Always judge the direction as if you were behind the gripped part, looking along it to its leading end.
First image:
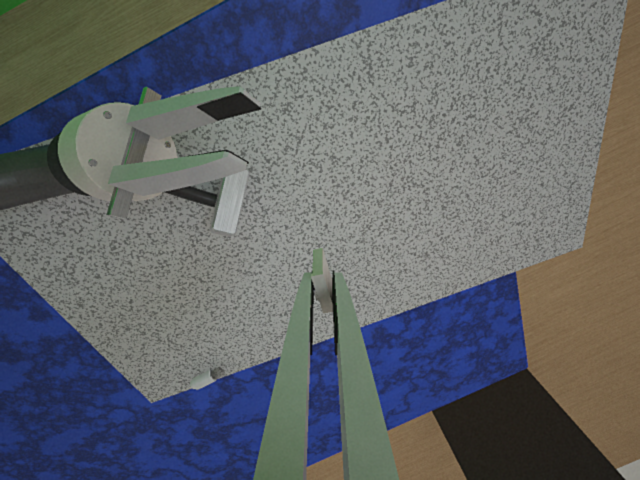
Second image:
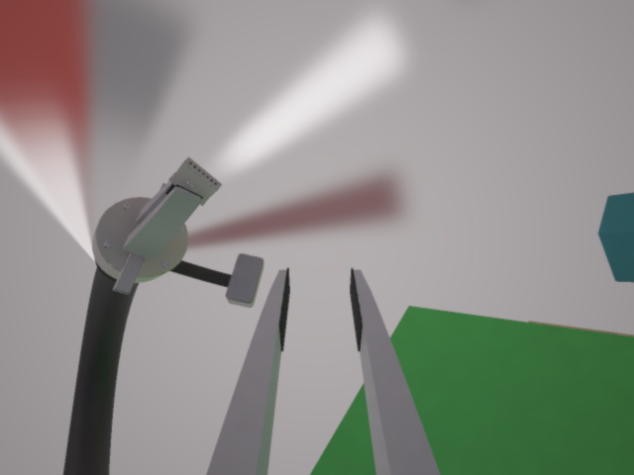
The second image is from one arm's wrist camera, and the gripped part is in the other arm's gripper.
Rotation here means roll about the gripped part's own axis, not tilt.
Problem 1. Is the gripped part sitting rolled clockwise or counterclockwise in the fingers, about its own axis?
counterclockwise
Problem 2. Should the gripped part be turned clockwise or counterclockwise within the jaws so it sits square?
clockwise
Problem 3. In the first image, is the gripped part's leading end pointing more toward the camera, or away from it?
away
